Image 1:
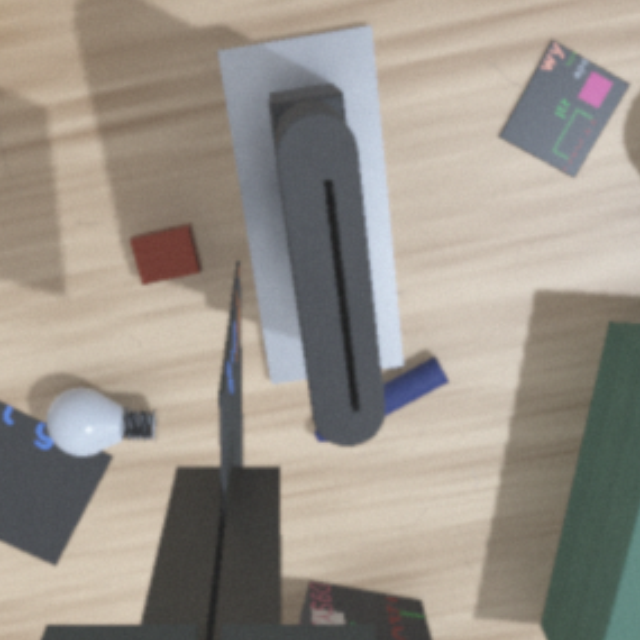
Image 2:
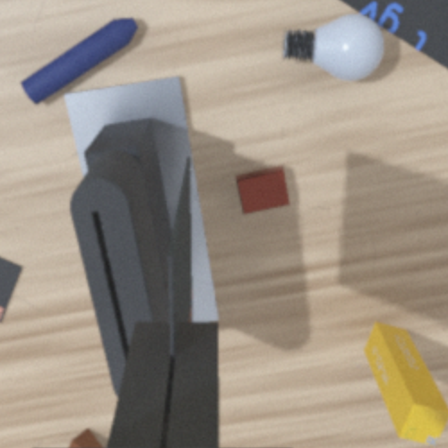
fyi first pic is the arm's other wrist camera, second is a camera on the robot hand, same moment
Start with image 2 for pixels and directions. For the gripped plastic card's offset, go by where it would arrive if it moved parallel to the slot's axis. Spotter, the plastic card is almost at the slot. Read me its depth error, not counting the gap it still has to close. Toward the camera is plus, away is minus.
+22 mm
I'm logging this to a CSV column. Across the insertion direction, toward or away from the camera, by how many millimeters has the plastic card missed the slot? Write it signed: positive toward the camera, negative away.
22
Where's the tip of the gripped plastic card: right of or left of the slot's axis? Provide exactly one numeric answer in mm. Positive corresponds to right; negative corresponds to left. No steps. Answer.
19
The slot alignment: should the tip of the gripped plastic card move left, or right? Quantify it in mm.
19 mm left
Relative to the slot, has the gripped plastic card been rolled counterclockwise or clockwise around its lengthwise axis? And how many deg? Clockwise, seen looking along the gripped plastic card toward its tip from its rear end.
8.5° clockwise
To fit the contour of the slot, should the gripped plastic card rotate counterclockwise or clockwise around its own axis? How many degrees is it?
8.5° counterclockwise
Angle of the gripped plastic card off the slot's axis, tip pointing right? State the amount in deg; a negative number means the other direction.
0.5
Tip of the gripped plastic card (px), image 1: x=240, y=372
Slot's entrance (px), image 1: x=342, y=302
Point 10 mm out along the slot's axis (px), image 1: x=345, y=313
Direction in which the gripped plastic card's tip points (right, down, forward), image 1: [-0.01, -0.45, 0.89]
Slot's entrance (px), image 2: x=114, y=297
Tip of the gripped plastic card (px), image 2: x=190, y=246
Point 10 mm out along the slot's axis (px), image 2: x=110, y=310
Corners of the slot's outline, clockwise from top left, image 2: x=92, y=213, x=98, y=212, x=134, y=372, x=128, y=373
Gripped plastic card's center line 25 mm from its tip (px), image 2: x=186, y=276
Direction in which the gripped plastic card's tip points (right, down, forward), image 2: [0.01, -0.43, 0.90]
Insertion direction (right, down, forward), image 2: [0.00, -0.44, 0.90]
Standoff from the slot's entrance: 1 mm
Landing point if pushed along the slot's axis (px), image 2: x=190, y=245
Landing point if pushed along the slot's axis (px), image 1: x=240, y=371
